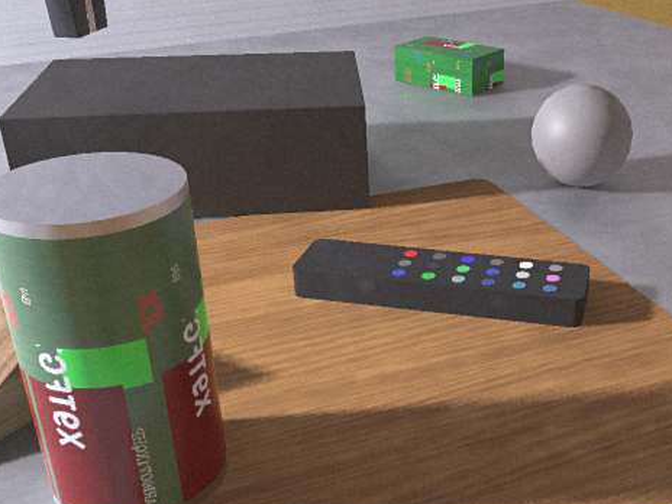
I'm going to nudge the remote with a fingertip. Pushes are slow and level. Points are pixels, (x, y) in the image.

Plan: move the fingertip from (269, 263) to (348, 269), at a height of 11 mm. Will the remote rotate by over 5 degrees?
No.
